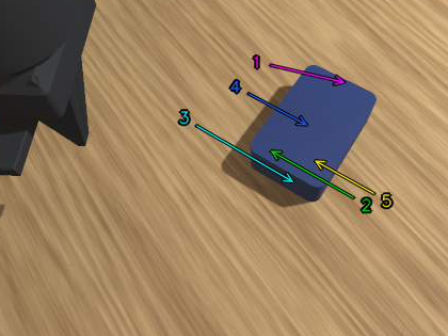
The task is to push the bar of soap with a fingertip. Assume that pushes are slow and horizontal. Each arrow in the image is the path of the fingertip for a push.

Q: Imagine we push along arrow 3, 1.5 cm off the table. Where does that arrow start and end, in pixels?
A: From (196, 125) to (292, 181)

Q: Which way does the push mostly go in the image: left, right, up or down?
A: right

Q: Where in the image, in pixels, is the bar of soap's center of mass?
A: (312, 130)

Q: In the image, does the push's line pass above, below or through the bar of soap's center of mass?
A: Below it

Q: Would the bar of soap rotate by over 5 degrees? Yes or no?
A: Yes
